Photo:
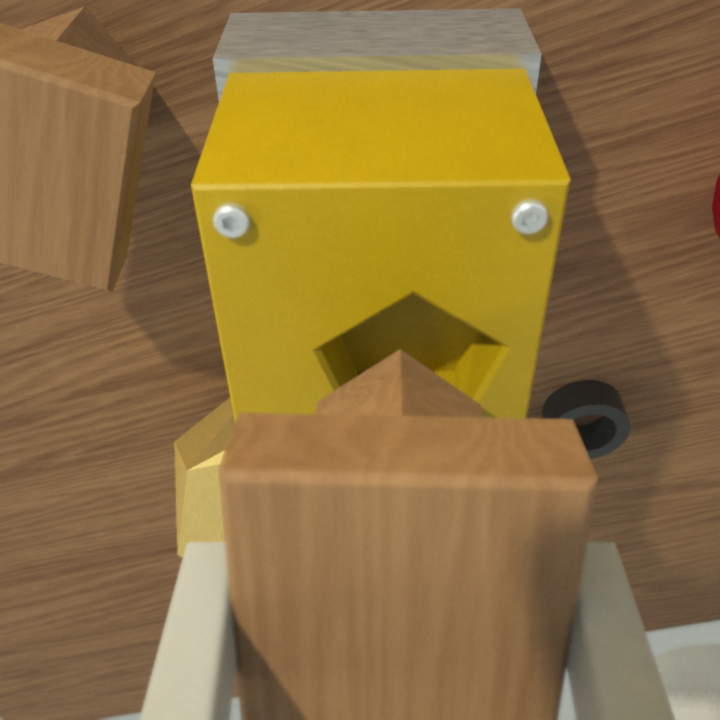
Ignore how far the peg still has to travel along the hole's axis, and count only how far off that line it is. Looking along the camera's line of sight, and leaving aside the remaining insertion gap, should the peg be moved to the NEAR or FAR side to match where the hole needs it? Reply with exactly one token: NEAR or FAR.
NEAR

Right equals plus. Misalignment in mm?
-3 mm

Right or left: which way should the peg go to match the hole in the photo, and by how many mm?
Right, 3 mm

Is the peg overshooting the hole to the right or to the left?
left

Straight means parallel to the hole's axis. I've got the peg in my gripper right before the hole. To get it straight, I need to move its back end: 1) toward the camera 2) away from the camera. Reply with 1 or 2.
2

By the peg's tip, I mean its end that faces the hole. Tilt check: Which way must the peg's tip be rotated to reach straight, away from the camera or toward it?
The tip must be rotated 17° toward the camera.

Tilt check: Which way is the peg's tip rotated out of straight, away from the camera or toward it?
The tip is rotated 17° away from the camera.
